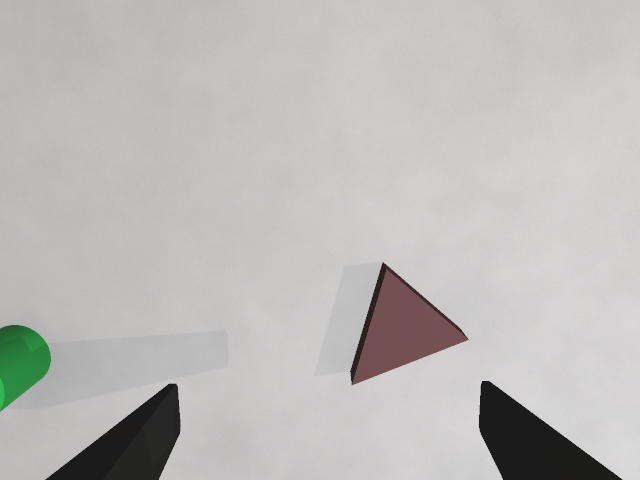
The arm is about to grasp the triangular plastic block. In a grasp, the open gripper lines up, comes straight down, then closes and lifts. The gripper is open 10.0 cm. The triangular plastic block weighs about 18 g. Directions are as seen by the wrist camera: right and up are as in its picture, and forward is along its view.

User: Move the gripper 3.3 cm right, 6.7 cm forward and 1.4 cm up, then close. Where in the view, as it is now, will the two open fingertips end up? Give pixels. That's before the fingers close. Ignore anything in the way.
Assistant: (290, 327) and (501, 325)

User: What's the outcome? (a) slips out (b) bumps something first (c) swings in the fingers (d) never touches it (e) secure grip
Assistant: e

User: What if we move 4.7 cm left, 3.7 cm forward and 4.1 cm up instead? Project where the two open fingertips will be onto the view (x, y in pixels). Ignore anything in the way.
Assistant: (90, 275) and (333, 272)

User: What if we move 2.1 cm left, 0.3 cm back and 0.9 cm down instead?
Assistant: (113, 437) and (419, 436)
